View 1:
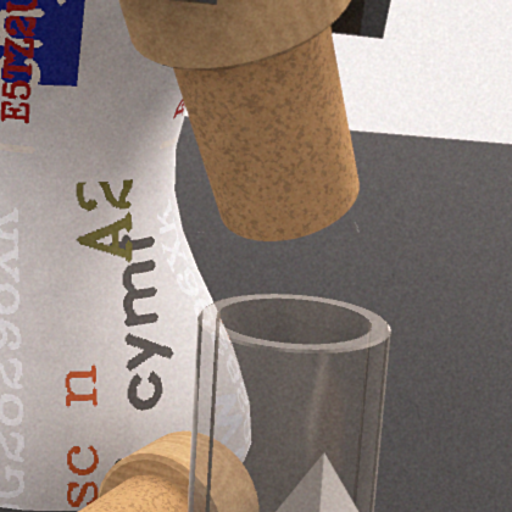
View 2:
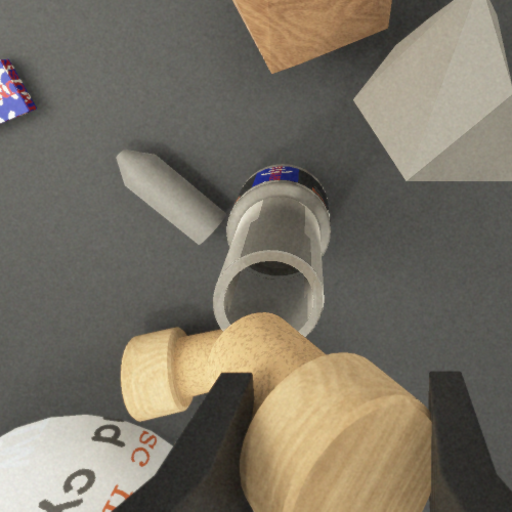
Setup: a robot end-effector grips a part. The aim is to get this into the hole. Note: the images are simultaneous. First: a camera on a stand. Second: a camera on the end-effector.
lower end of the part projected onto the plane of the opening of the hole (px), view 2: (258, 318)
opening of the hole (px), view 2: (269, 302)
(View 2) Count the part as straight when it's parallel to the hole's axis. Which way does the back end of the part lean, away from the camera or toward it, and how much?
Toward the camera, 7 degrees.
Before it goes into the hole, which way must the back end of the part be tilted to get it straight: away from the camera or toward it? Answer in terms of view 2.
The back end must be tilted 7° away from the camera.
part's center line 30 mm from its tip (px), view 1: (241, 8)
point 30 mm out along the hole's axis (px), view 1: (309, 107)
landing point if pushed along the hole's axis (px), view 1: (281, 309)
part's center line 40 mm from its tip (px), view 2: (349, 467)
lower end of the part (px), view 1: (288, 197)
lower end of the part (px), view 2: (252, 356)
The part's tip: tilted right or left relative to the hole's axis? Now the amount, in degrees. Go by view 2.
left, 27°
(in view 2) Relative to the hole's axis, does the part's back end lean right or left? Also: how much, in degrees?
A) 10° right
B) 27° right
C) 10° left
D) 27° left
B
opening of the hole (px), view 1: (293, 320)
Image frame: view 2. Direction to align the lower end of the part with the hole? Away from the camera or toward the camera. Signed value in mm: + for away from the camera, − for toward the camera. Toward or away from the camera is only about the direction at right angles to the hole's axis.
-4.6
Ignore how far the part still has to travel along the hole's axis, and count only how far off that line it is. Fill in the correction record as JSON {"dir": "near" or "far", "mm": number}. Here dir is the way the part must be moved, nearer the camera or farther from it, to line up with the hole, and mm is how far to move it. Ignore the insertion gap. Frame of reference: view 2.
{"dir": "near", "mm": 4.6}
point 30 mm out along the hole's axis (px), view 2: (258, 375)
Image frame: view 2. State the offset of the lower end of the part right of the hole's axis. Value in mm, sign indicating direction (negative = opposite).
-1.9
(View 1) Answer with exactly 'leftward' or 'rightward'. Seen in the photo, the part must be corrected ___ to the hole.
rightward
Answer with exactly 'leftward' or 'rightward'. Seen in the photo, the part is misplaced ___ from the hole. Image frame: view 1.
leftward
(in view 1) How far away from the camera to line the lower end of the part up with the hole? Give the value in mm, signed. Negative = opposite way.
-4.6
